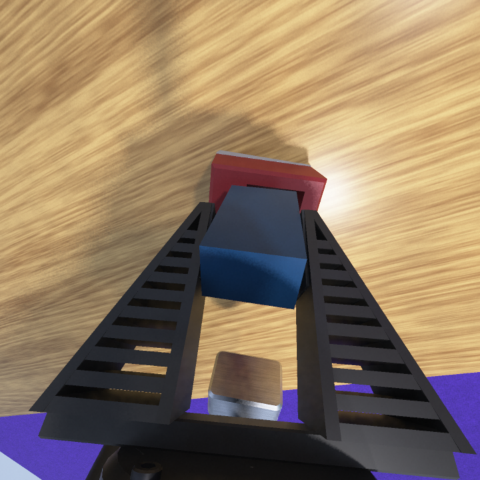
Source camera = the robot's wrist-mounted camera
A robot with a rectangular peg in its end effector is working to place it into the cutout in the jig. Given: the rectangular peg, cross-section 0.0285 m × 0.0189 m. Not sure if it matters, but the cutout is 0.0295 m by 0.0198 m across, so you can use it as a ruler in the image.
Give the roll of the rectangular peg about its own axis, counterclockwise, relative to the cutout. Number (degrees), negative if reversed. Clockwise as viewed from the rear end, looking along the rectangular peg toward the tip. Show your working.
Across its tip, its midline runs from (231, 204) to (292, 211)
Matched to the cutout, that would run from (231, 202) to (292, 213)
So it's rolled about 4° counterclockwise
Answer: 4
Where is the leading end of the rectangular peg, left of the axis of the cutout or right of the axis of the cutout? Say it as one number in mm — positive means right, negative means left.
-5.1
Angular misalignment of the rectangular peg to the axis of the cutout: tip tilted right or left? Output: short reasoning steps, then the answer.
Tip at (261, 207)
30 mm back along its center line: (255, 242)
If it were straight, that would be at (269, 238)
The difference has a component of 14.2 px left
At about 2.84 px/mm, that's 14.2 / 2.84 = 5.0 mm
Its rear end leans asin(5.0 / 30) = 10° that way, so its tip points right
Answer: right
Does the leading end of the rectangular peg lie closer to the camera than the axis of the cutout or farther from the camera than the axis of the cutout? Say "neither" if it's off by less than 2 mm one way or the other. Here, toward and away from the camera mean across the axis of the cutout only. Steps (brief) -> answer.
Tip at (261, 207), cutout at (272, 206)
Gap along the axis ≈ 12.4 mm
Pushed straight in, it lands at (259, 199)
Its miss has a component of 11.1 px closer to the camera
Scale that way ≈ 1.84 px/mm
Offset = 11.1 / 1.84 = 6.0 mm
Answer: closer
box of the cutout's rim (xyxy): [241, 184, 305, 227]
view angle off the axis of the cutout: 22°
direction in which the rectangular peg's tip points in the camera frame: [0.15, -0.52, 0.84]
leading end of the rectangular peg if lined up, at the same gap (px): (275, 215)
